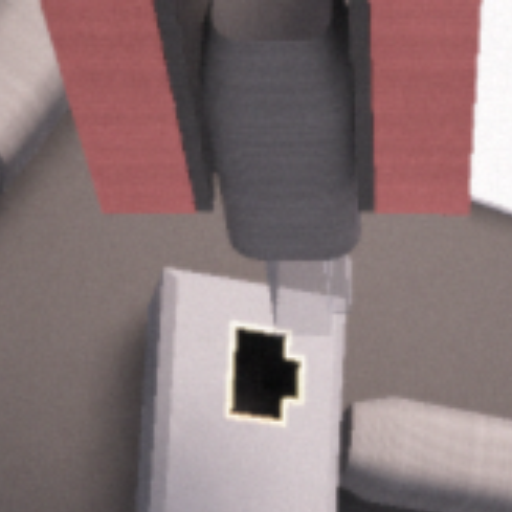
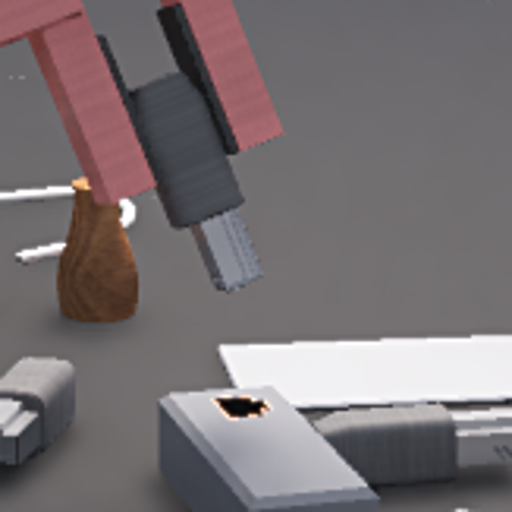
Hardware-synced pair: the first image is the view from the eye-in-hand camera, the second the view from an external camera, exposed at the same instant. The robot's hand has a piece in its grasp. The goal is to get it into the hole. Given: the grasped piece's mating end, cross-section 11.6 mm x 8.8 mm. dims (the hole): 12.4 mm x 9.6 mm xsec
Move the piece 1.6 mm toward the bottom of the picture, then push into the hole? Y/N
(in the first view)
No. Swing the piece's top 18° to the right and 16° toward the bottom of the picture, pivoting on its bottom. Then make that move, and slide it straight in.
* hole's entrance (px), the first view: (258, 373)
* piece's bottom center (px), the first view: (304, 297)
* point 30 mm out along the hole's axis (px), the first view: (314, 296)
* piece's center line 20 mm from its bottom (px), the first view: (292, 180)
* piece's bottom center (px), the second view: (236, 285)
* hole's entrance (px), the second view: (239, 407)
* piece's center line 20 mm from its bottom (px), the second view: (199, 192)
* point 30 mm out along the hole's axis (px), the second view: (238, 265)
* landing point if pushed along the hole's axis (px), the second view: (236, 404)
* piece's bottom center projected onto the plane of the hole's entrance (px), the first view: (259, 362)
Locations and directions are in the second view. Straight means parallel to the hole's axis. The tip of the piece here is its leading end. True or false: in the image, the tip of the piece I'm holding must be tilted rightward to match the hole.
False
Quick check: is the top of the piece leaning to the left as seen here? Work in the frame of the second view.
Yes.
